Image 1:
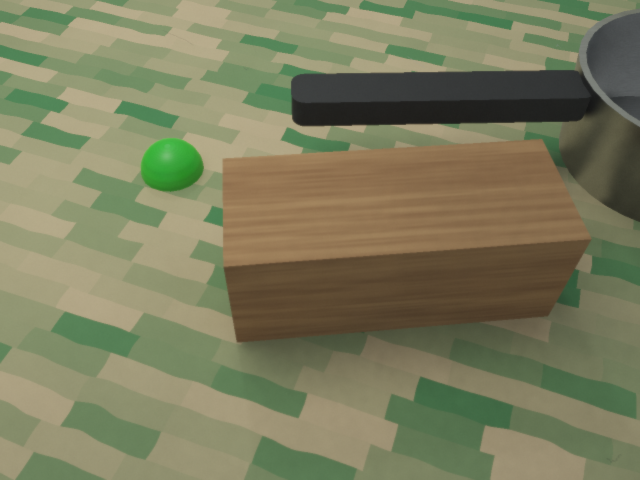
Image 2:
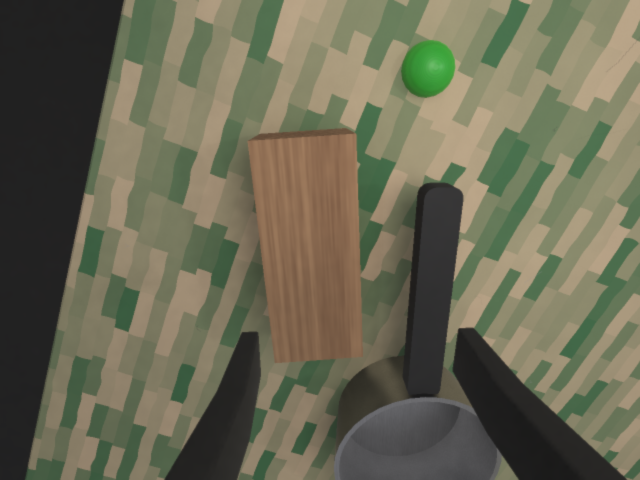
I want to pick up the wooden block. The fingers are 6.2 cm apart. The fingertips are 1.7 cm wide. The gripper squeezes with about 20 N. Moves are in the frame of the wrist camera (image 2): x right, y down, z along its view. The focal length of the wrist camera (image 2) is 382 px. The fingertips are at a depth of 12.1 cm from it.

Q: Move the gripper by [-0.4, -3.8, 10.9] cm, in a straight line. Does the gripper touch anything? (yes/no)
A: yes

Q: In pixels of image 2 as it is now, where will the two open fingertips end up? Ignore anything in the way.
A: [282, 236] and [385, 235]

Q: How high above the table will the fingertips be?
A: 3.8 cm

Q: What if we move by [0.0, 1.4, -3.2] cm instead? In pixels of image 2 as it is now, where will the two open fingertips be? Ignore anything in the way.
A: [237, 456] and [503, 449]

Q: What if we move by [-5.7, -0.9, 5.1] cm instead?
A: [150, 300] and [289, 298]

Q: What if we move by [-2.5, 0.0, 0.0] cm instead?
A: [180, 354] and [376, 350]

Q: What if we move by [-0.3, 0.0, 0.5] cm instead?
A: [253, 349] and [441, 346]
